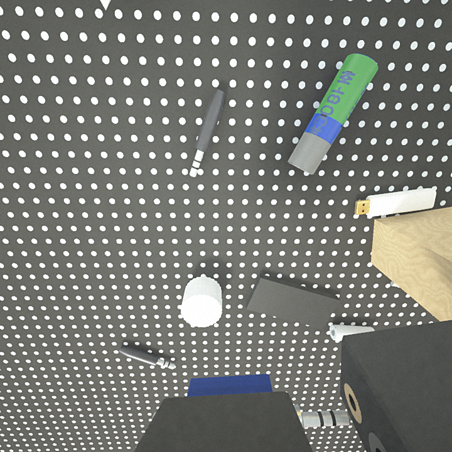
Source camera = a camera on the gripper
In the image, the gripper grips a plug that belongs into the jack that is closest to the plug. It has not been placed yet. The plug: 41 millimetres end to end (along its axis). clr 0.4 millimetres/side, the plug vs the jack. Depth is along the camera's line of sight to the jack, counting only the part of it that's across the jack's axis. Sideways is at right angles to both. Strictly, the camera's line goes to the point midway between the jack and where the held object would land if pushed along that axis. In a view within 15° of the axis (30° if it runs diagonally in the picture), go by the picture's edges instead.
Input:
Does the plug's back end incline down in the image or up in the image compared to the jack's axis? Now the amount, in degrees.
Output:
Up, 3.4°
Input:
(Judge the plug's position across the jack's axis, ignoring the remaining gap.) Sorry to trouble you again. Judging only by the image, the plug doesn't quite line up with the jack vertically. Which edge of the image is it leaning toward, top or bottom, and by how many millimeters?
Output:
Bottom, 3 mm
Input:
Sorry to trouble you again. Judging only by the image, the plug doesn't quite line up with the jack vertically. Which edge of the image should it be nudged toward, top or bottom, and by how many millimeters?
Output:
Top, 3 mm
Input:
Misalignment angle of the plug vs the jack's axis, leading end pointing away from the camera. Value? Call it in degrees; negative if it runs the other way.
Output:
3.2
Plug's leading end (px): (348, 417)
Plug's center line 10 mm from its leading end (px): (313, 419)
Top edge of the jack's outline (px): (349, 393)
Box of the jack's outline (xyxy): [348, 393, 356, 411]
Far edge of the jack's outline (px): (350, 402)
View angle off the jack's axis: 73.8°
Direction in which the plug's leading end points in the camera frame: [1.00, -0.08, -0.03]
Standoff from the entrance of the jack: 2 mm
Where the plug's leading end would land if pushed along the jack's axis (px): (356, 416)
